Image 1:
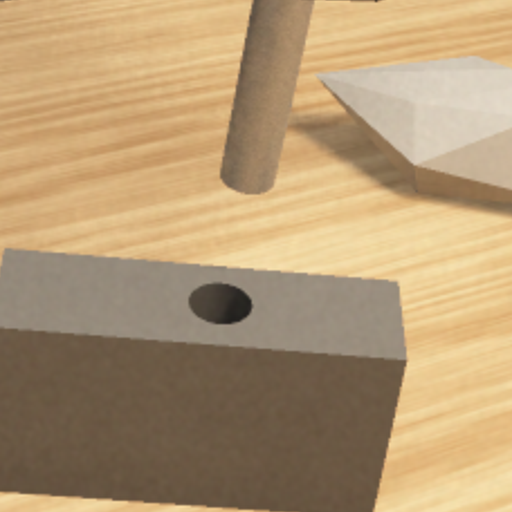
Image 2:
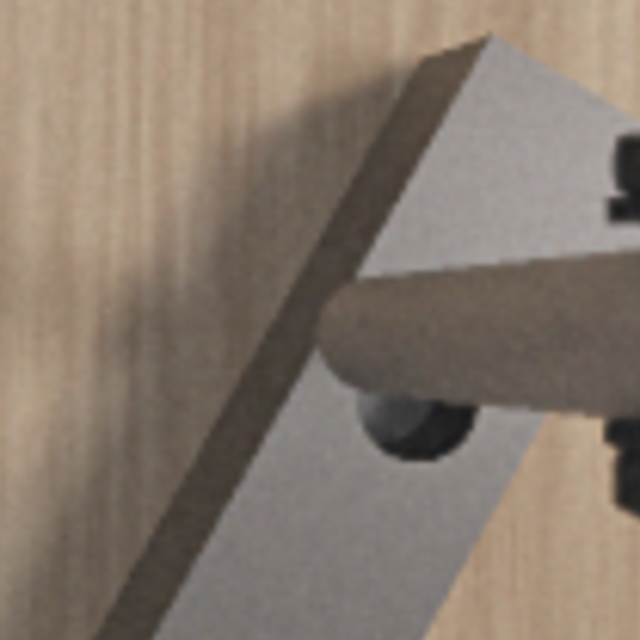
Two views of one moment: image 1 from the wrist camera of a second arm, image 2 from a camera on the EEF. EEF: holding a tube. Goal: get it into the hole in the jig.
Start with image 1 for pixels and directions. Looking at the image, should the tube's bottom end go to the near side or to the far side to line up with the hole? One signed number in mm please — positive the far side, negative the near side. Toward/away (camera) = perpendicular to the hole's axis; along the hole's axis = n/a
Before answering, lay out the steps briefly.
Tip at (247, 177), hole at (220, 303)
Gap along the axis ≈ 21.9 mm
Pushed straight in, it lands at (235, 270)
Its miss has a component of 34.5 px to the far side
Scale that way ≈ 3.39 px/mm
Offset = 34.5 / 3.39 = 10.2 mm
So: -10.2
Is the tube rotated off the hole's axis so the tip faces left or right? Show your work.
Tip at (247, 177)
30 mm back along its center line: (275, 37)
If it were straight, that would be at (265, 34)
The difference has a component of 10.7 px right
At about 5.91 px/mm, that's 10.7 / 5.91 = 1.8 mm
Its back end leans asin(1.8 / 30) = 3° that way, so its tip points left
So: left
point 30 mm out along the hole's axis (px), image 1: (236, 171)
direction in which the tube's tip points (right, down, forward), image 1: [-0.17, 0.77, 0.61]
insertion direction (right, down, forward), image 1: [-0.11, 0.79, 0.60]
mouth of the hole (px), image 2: (418, 400)
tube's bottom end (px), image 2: (375, 334)
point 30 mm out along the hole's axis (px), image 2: (477, 424)
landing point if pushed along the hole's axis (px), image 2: (341, 325)
